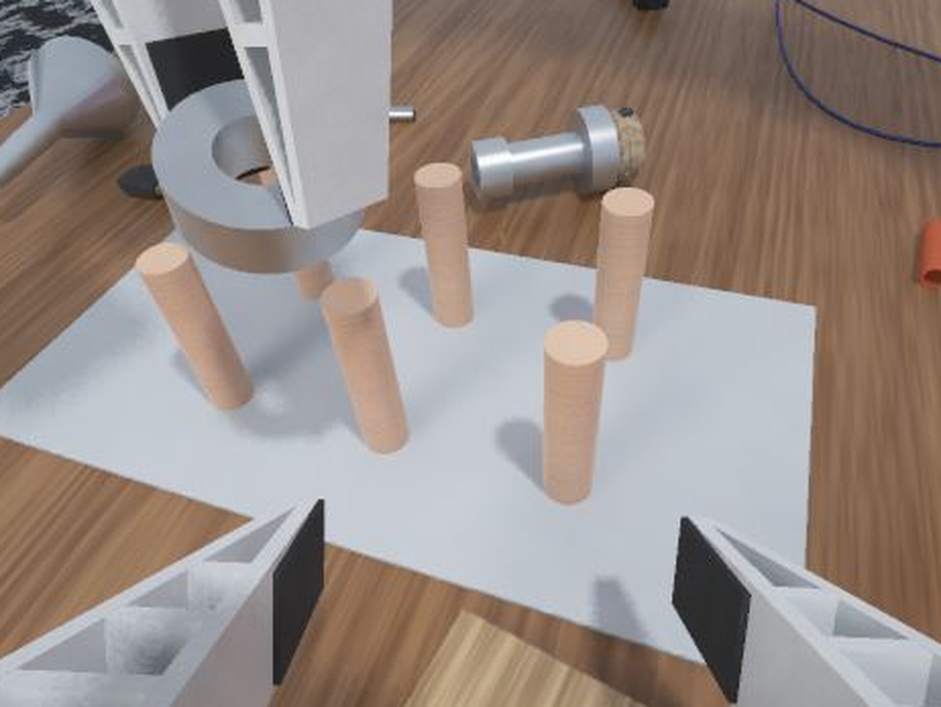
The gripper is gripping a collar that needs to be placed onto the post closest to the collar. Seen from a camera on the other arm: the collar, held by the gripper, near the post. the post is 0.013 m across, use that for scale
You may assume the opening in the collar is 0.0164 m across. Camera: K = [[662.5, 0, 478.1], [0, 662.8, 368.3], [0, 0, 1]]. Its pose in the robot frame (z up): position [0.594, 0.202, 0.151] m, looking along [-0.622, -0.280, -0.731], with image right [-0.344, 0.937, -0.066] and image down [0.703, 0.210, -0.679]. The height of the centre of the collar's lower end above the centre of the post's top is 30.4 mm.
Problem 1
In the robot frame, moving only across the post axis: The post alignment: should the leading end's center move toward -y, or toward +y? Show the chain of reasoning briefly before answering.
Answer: Move to the right ≈ 9.2 mm, along [-0.64, 0.77, 0.00]
Move away from the viewer ≈ 4.1 mm, along [-0.77, -0.64, 0.00]
y: 9.2 × 0.77 + 4.1 × -0.64 = 4.5 mm
Final answer: +y
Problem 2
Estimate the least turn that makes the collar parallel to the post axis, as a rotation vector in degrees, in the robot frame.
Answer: [17, -9, 0]
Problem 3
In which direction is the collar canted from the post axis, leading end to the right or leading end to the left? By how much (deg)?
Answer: 7 degrees left
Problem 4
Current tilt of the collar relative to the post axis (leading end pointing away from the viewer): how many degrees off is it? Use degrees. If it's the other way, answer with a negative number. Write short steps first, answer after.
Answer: If it were straight, the collar would be seen about 60° from end-on
It's seen about 42° from end-on
Its back end leans 60 - 42 = 18° toward the viewer, so its leading end points away from the viewer
Final answer: +18
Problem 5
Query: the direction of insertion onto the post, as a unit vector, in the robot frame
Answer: [0.00, 0.00, -1.00]
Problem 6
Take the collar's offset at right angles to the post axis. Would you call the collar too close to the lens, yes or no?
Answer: Yes
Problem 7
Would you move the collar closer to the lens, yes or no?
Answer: No
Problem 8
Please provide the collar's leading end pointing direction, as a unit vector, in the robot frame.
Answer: [-0.16, -0.29, -0.95]
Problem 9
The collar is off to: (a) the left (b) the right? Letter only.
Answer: a
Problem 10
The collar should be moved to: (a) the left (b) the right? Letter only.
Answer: b
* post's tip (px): (348, 295)
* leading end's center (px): (271, 198)
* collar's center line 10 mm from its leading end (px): (263, 158)
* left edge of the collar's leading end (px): (171, 214)
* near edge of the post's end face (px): (354, 313)
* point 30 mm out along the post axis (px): (316, 178)
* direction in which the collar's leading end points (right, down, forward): [-0.15, 0.47, 0.87]
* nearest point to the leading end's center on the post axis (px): (315, 176)
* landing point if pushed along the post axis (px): (311, 318)
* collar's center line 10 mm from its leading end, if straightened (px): (254, 149)
